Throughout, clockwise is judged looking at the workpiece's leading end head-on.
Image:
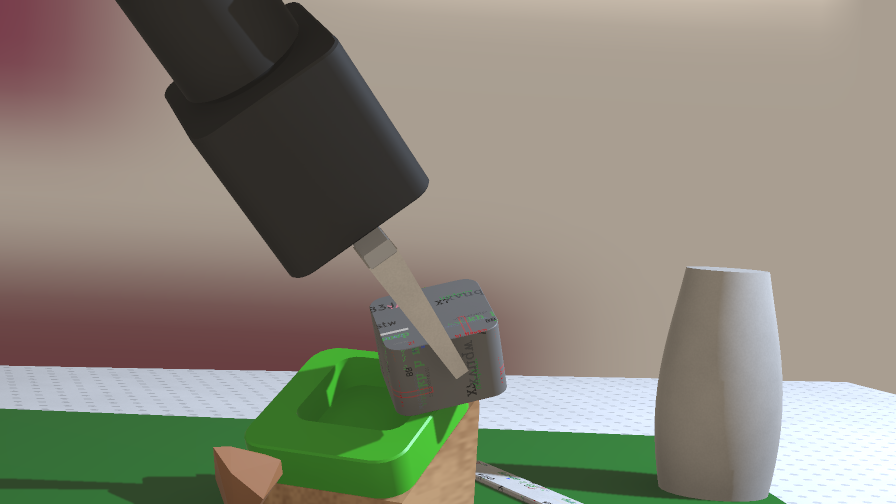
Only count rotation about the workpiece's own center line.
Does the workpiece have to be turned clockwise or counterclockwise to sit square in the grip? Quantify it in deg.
7° clockwise
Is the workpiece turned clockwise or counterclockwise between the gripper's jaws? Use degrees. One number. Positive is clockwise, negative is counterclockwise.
-7
